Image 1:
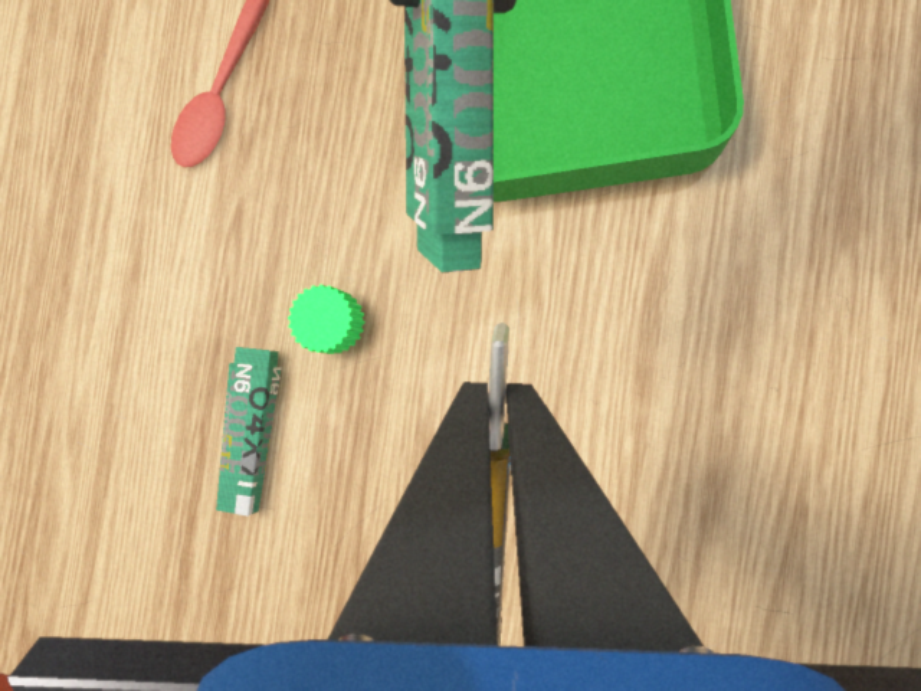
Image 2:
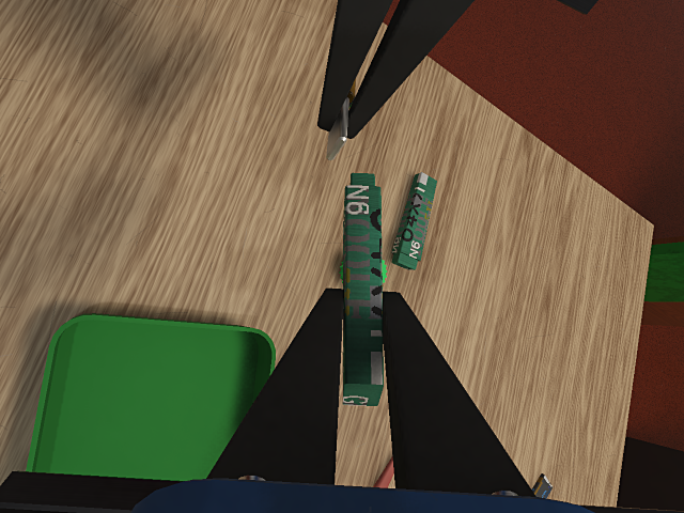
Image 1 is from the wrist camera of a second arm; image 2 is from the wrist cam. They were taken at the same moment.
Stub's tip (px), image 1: [500, 331]
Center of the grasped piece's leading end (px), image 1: [447, 259]
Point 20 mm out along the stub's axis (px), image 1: [505, 240]
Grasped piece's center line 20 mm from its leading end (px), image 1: [447, 161]
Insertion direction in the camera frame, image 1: [-0.02, 0.93, 0.37]
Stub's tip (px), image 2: [336, 150]
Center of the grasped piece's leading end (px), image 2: [361, 190]
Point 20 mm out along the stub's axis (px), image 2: [332, 187]
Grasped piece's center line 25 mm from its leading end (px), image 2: [361, 242]
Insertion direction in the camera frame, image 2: [0.05, -0.81, 0.58]
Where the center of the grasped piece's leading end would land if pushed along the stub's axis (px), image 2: [362, 163]
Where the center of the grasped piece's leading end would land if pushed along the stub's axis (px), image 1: [446, 327]
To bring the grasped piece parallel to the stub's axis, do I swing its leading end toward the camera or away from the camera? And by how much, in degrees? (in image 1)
1 degree toward
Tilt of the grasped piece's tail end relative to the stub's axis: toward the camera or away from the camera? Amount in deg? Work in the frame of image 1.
1 degree toward
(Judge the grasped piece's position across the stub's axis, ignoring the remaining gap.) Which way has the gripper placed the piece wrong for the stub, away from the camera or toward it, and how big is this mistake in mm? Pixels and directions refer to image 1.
Away from the camera, 2 mm.
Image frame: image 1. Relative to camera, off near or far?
Far
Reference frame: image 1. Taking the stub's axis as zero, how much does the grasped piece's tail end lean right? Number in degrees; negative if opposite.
-1
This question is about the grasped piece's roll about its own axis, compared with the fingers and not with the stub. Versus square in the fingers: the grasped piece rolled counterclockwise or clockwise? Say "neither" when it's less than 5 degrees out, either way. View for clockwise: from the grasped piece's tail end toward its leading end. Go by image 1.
neither
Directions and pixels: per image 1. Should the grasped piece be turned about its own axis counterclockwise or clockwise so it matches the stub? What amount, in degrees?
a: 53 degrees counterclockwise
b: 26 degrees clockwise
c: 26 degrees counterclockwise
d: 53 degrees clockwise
b
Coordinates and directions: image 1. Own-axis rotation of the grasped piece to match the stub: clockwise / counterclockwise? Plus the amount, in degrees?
26 degrees clockwise
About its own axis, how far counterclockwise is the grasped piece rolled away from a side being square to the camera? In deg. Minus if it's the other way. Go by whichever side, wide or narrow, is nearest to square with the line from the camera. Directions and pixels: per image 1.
17
